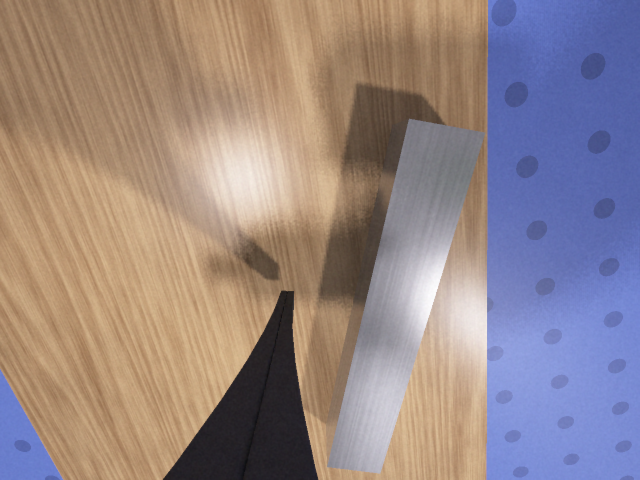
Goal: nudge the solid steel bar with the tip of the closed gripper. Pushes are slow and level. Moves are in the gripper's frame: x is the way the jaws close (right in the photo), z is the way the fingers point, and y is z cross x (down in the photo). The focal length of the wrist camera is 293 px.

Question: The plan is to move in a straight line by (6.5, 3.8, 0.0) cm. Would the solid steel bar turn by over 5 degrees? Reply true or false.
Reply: true
